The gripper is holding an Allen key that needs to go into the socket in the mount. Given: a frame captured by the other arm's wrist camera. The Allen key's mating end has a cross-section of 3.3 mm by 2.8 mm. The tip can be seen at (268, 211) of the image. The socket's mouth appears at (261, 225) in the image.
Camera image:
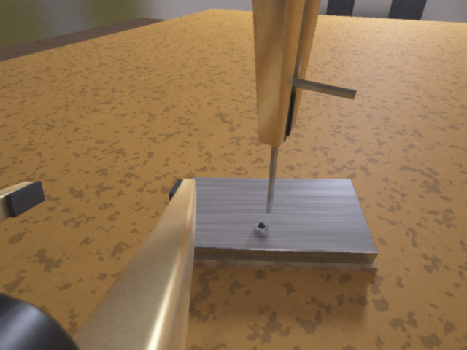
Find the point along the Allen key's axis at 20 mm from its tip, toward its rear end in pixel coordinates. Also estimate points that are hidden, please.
(271, 185)

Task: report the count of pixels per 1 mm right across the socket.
1.9

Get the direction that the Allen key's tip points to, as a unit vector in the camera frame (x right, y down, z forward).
[0.02, 0.73, 0.68]

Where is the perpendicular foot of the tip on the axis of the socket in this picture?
(262, 217)

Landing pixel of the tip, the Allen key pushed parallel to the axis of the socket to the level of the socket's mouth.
(268, 220)

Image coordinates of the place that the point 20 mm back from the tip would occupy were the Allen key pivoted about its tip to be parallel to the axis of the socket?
(271, 185)

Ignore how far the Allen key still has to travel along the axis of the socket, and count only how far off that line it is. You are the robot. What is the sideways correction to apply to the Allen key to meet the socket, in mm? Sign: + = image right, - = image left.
-3.2 mm

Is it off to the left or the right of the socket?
right

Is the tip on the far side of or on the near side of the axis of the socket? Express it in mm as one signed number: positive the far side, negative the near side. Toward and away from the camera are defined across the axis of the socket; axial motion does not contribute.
4.0

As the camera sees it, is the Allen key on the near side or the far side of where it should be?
the far side
